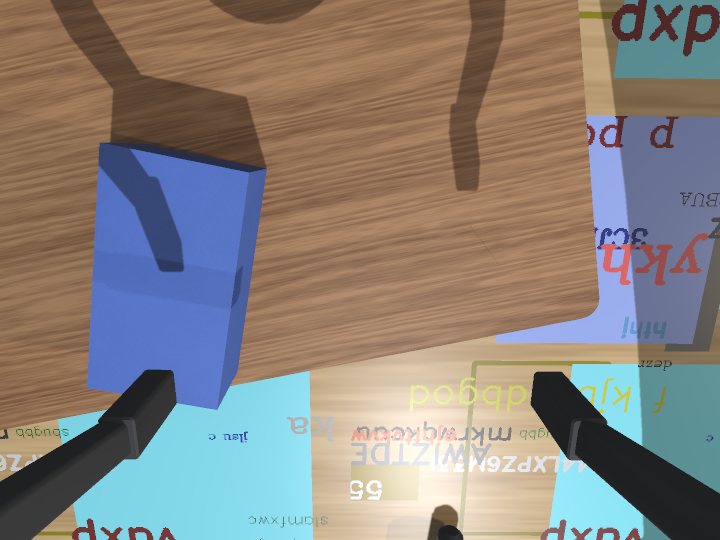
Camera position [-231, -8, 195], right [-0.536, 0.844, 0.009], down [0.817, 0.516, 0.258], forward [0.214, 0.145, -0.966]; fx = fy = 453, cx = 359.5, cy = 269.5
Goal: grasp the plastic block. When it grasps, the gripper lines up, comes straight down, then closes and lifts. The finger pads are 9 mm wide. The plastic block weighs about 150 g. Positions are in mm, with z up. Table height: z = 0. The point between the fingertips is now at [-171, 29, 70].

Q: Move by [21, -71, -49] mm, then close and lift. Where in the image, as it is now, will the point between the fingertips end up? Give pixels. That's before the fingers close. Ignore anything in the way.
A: [175, 280]

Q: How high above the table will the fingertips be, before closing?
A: 22 mm

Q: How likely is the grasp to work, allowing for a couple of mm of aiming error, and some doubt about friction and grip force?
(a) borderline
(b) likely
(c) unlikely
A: b
